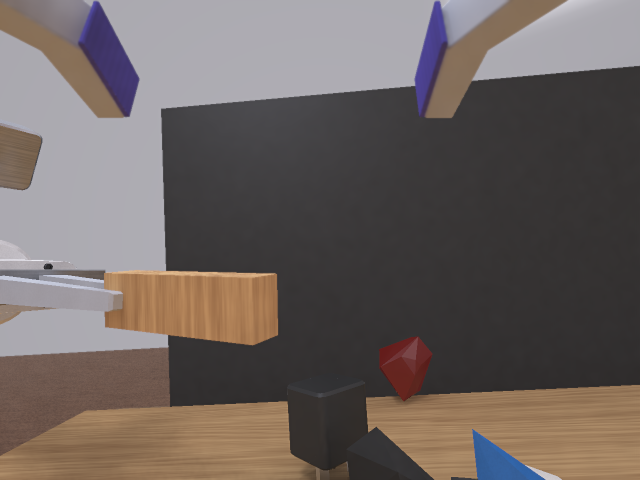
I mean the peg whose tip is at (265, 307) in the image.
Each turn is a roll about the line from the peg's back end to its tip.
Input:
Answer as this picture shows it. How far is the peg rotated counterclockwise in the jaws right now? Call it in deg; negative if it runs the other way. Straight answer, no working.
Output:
4
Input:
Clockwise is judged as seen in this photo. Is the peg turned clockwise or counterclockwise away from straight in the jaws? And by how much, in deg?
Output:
4 deg counterclockwise
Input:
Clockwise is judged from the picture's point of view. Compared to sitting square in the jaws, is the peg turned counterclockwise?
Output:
yes
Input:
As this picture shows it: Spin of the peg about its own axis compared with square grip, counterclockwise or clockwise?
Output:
counterclockwise
